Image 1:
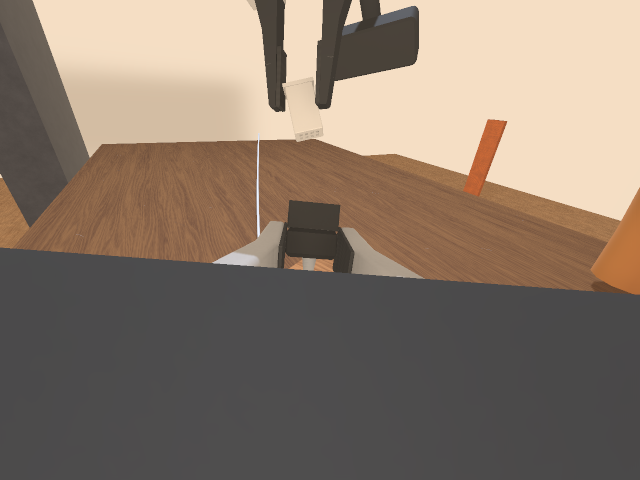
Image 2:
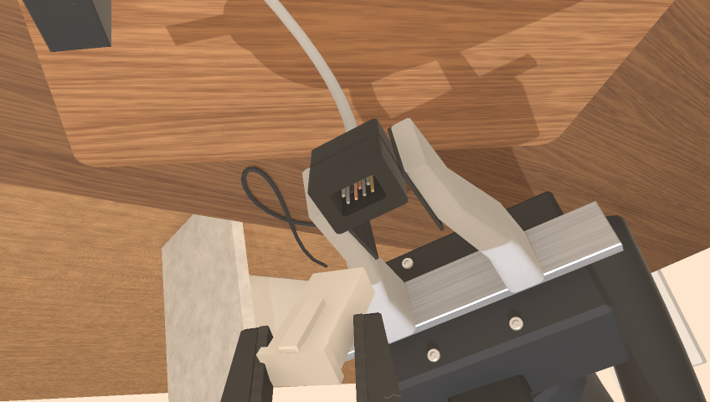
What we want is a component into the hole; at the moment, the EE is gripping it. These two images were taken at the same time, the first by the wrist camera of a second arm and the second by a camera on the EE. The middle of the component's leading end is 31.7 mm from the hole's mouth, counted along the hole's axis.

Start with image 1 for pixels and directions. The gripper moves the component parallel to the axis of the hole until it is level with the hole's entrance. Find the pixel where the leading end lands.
(303, 204)

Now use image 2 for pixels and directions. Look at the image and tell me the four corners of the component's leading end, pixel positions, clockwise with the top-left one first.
(311, 272), (364, 266), (376, 294), (324, 299)

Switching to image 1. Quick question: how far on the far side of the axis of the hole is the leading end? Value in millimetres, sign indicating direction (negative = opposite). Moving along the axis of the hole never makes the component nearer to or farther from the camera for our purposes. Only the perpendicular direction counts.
-0.3

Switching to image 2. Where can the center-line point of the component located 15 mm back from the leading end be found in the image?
(318, 329)

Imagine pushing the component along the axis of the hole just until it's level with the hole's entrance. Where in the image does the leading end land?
(343, 204)

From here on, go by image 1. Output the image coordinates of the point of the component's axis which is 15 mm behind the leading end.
(302, 106)

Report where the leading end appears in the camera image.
(309, 135)

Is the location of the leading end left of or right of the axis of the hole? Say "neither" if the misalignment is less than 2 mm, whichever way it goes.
Left

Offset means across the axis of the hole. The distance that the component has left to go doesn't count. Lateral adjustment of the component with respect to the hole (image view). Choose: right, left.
Right

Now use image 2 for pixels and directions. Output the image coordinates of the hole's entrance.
(358, 196)

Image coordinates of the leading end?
(343, 283)

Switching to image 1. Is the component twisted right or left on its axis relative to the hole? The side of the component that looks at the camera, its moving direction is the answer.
Left

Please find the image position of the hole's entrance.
(313, 205)

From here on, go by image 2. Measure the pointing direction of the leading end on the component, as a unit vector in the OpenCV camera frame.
[0.31, -0.49, 0.82]

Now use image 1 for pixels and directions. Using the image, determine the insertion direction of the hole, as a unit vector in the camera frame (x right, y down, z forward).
[-0.08, 1.00, -0.01]

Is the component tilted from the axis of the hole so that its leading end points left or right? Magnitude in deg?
Right, 16 deg

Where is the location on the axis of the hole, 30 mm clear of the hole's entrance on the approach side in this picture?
(319, 139)

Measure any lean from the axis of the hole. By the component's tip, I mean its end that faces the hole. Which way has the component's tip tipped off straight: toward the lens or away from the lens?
Toward the lens, by 11°.

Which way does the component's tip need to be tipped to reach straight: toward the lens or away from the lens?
Away from the lens, by 11°.

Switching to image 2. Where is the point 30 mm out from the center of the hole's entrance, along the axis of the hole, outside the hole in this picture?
(361, 270)

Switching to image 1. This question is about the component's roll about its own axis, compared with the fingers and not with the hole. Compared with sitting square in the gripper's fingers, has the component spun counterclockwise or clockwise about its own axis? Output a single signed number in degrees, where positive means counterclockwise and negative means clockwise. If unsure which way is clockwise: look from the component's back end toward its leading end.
12

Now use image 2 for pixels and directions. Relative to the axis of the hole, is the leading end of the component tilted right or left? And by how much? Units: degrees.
Right, 19 deg

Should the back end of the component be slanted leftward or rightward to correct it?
It should be slanted rightward.

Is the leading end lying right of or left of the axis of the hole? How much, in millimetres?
Left, 4.1 mm

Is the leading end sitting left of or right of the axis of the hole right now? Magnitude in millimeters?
Left, 4.1 mm
